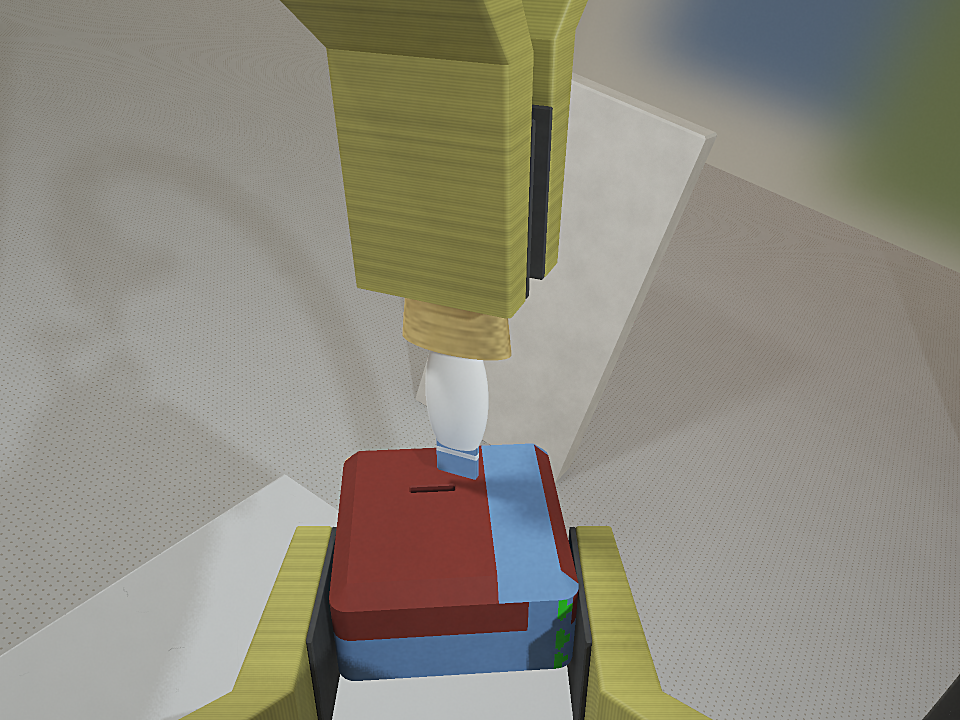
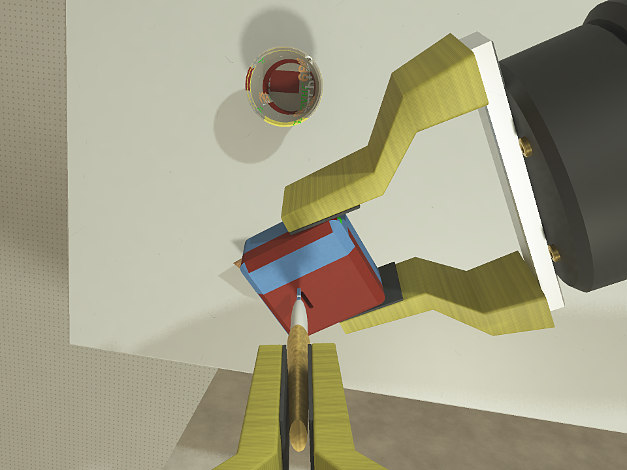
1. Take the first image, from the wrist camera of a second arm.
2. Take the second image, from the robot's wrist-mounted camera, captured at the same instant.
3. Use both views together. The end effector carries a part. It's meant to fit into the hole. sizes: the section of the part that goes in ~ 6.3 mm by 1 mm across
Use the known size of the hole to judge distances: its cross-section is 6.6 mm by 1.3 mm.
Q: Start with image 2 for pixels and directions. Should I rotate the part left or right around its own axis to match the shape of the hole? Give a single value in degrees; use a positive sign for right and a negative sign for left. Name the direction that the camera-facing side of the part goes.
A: -28

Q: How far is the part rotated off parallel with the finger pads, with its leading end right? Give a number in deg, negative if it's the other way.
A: 0

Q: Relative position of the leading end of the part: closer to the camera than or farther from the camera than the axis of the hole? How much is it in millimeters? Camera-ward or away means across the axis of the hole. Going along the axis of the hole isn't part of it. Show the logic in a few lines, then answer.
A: Image 2: leading end at (299, 296), hole at (306, 300)
Image 1: leading end at (457, 472), hole at (432, 488)
Let g be the gap along the axis, d the offset away from image 2's camera, and s the offset to the right in image 2
s ≈ -2.0 mm
In image 2 it looks -1.0 mm out along the axis: 0.6 g + 0.8 d + 0.01 s = -1.0
In image 1 it looks 3.7 mm across the axis (right is positive): -0.87 d - 0.49 s = 3.7
Solving: g = 2.5 mm, d = -3.1 mm
=> 3.1 mm closer
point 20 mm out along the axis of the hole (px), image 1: (428, 373)
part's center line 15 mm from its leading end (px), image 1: (456, 386)
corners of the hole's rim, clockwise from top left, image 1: (410, 486), (454, 484), (455, 490), (410, 492)
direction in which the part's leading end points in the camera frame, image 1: [0.00, 0.85, 0.52]
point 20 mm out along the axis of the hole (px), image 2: (306, 347)
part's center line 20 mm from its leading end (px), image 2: (299, 344)
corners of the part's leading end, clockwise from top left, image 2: (297, 287), (300, 287), (301, 305), (297, 305)
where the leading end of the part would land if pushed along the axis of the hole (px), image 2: (299, 291)
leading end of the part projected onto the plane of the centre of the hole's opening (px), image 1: (458, 486)
